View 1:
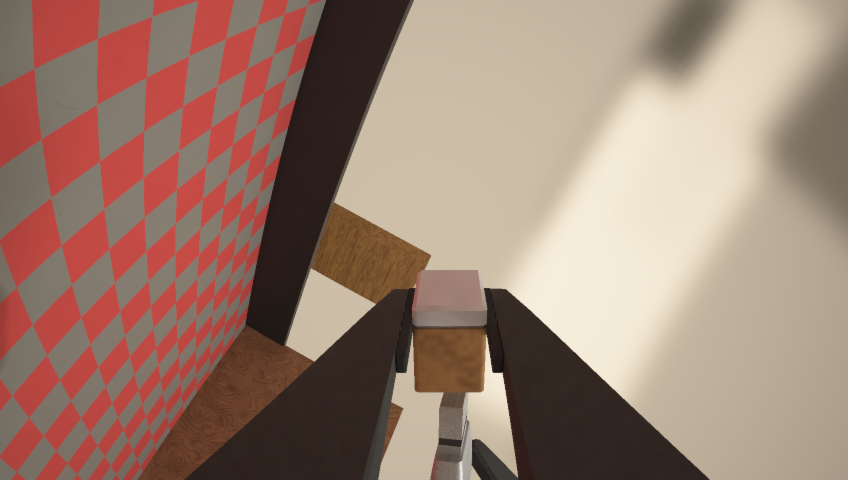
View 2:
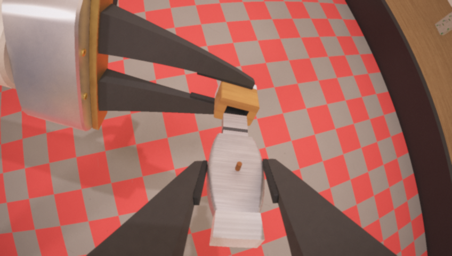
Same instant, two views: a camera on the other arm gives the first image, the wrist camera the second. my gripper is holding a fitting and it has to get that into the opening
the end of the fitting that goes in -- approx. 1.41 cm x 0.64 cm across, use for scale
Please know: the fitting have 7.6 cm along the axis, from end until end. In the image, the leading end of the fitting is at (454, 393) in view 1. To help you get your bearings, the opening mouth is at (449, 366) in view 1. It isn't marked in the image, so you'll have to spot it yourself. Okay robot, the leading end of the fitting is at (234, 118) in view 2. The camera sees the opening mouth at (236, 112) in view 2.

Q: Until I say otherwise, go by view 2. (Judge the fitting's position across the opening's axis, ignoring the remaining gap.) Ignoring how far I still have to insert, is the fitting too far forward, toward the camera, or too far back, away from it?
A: It's too far forward.

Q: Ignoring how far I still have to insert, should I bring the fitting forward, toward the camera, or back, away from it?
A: I should bring it back.
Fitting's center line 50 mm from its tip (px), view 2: (235, 191)
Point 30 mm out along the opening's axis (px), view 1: (448, 447)

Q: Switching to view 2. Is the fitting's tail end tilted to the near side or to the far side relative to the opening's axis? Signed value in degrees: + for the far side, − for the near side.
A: 1

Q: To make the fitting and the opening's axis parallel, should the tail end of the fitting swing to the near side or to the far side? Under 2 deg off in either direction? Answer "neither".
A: neither
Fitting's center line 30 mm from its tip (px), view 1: (451, 469)

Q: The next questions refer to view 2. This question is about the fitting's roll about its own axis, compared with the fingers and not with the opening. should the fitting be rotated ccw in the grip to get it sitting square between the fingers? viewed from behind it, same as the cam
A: yes

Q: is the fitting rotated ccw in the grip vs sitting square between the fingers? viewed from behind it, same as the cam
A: no
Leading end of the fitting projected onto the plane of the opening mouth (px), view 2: (233, 109)
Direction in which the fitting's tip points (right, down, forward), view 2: [0.01, -0.72, 0.69]
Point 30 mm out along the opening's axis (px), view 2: (237, 149)
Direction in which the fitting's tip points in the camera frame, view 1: [0.00, -0.95, -0.30]
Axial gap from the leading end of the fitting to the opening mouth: 7.6 mm

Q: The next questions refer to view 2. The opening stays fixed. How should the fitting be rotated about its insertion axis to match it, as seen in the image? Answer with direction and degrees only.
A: clockwise 8 degrees

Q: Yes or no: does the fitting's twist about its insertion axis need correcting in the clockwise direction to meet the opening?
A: Yes
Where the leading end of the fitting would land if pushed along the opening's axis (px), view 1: (454, 370)
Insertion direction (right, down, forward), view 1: [-0.02, -0.96, -0.30]
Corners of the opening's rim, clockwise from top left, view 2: (227, 105), (249, 111), (245, 118), (223, 113)

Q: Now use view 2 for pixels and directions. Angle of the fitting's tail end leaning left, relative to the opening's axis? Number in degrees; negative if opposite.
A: 0

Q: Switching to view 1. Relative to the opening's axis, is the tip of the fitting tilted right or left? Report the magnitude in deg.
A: Right, 1 deg
